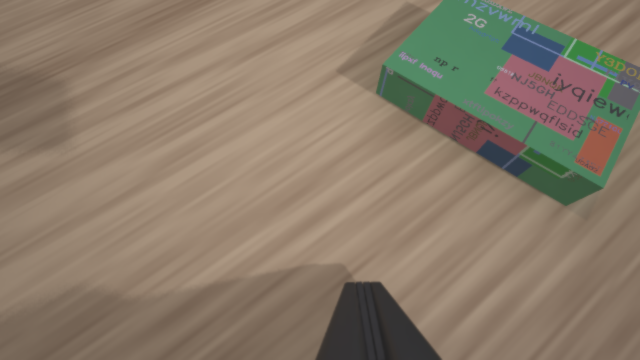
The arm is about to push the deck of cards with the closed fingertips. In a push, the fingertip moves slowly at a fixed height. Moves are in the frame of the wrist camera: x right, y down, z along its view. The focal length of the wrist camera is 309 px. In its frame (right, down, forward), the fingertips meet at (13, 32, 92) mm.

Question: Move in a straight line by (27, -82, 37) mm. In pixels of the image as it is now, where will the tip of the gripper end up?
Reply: (414, 59)

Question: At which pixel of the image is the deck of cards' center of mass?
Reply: (505, 84)

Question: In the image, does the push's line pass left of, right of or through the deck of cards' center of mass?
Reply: Left of it

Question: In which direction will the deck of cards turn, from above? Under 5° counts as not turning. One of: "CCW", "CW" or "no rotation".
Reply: CW
